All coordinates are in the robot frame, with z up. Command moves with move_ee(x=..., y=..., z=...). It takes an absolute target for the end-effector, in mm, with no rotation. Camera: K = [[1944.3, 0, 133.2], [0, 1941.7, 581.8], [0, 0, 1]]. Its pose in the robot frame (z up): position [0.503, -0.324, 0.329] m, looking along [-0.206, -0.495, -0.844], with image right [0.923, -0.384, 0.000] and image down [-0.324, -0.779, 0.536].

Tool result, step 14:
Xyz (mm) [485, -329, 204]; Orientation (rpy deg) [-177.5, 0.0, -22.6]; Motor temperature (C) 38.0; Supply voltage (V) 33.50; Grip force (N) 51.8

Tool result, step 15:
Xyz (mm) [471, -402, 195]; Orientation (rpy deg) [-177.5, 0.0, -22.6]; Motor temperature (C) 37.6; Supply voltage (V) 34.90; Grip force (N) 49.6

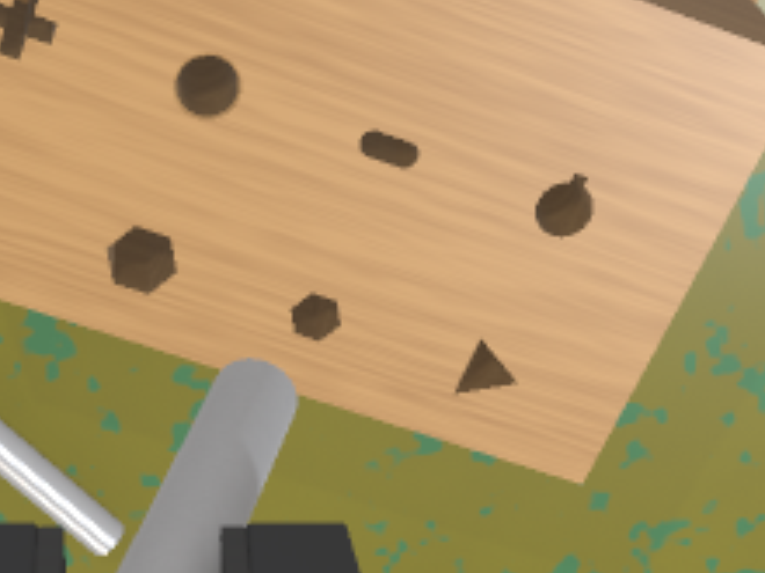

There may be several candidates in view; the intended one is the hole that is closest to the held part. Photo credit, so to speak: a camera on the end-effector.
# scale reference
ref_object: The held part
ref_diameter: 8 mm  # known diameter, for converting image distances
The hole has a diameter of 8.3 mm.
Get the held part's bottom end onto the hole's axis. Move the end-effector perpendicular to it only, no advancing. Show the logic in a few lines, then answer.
Now at [471, -402, 195]
Move by [-2, 0, 0]
x: 471 - 2 = 469
y: -402 + 0 = -402
z: 195 + 0 = 195
Answer: move_ee(x=469, y=-402, z=195)

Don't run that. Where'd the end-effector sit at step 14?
[485, -329, 204]

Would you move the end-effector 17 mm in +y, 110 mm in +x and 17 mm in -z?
move_ee(x=581, y=-385, z=178)
